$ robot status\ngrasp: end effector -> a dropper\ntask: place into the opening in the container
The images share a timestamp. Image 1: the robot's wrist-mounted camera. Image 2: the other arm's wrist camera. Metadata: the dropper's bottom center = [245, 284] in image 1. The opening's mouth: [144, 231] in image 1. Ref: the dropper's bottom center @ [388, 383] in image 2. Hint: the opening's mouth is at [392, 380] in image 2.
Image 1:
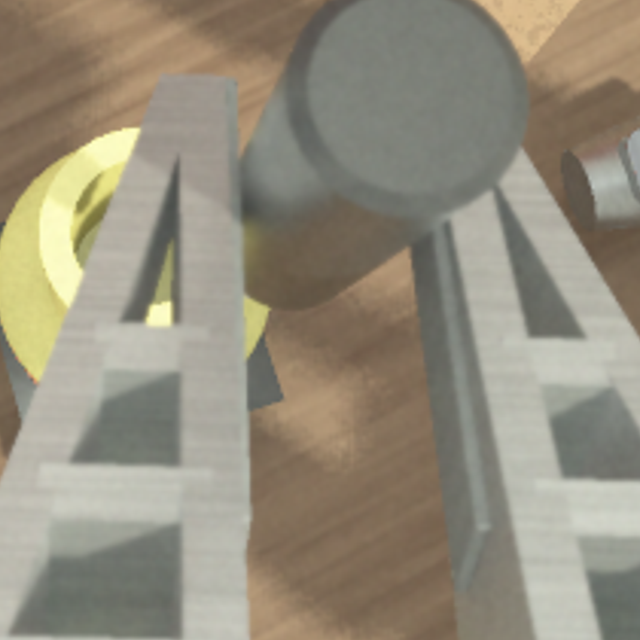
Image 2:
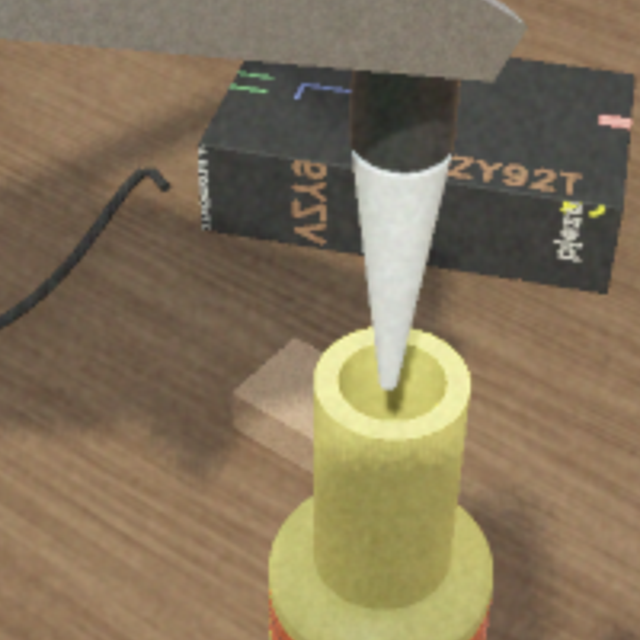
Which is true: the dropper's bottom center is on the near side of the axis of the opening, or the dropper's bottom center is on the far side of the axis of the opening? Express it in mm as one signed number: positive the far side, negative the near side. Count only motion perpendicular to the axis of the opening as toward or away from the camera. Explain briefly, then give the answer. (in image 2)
Bottom at [388, 383], opening at [392, 380]
Gap along the axis ≈ 11.9 mm
Pushed straight in, it lands at [384, 443]
Its miss has a component of 63.0 px to the near side
Scale that way ≈ 5.19 px/mm
Offset = 63.0 / 5.19 = 12.1 mm
Answer: -12.1
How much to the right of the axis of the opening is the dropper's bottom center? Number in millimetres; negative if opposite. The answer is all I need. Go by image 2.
-0.6
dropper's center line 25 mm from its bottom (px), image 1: [270, 254]
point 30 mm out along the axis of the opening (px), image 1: [153, 187]
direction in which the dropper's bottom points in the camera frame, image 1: [-0.07, 0.30, 0.95]
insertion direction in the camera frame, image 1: [-0.07, 0.30, 0.95]
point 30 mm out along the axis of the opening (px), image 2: [402, 221]
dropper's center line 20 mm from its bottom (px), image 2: [394, 270]
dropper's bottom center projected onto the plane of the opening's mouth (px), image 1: [235, 296]
